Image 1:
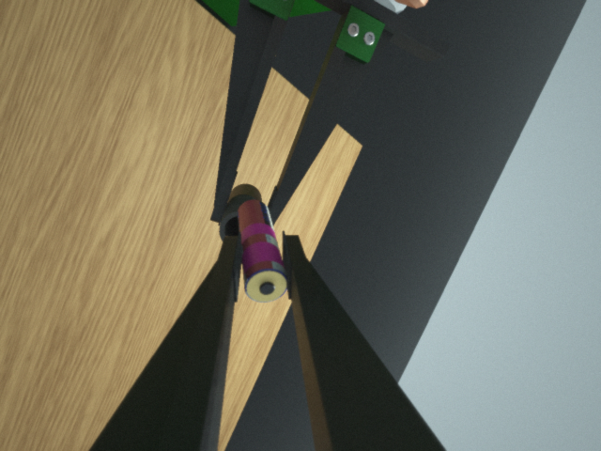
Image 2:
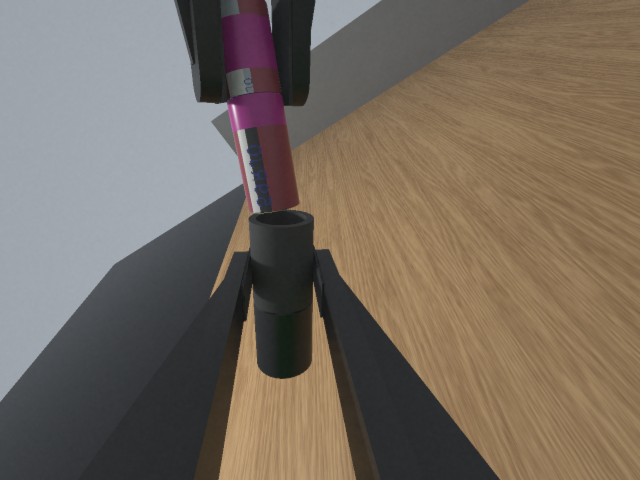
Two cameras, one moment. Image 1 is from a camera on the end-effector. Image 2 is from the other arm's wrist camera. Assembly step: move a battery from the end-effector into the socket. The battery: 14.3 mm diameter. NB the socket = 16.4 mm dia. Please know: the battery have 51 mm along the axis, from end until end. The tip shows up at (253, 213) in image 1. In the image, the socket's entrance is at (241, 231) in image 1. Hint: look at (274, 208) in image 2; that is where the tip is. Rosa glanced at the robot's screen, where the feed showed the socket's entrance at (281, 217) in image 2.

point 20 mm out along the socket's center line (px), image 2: (280, 154)
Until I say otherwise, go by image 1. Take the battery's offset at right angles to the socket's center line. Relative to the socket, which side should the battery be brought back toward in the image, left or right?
Left
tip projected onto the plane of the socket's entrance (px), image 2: (275, 230)
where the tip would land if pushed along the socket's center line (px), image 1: (253, 209)
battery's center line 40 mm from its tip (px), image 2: (245, 51)
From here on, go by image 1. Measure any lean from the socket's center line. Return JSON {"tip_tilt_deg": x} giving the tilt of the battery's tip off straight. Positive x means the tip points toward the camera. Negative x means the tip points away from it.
{"tip_tilt_deg": 9}
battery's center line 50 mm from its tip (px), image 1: (266, 287)
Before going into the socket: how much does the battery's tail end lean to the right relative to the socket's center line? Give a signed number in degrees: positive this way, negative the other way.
7
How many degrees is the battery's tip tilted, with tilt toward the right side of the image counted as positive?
-7°
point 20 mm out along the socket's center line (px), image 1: (238, 249)
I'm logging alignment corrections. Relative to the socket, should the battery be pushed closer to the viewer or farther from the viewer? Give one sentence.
It should be pushed farther from the viewer.
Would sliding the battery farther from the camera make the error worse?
No
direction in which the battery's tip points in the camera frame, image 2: [0.15, 0.96, 0.24]
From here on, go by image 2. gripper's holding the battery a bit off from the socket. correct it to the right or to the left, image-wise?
to the right
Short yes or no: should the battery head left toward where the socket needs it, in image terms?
No
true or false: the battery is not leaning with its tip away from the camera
true
